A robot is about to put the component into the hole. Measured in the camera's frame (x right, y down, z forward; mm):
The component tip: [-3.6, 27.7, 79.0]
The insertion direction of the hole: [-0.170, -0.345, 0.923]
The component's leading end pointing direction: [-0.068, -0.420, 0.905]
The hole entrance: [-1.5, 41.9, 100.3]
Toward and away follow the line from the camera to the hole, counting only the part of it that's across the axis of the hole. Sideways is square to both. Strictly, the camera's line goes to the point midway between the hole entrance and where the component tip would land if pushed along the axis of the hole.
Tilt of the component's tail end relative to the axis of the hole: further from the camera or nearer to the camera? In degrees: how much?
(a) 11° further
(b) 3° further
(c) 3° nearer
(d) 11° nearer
b

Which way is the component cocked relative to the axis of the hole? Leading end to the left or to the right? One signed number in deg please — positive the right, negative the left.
+6

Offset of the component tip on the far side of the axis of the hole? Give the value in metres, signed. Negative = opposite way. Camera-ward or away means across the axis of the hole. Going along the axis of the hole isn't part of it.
-0.0212

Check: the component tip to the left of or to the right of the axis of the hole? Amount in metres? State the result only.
0.0015 m left
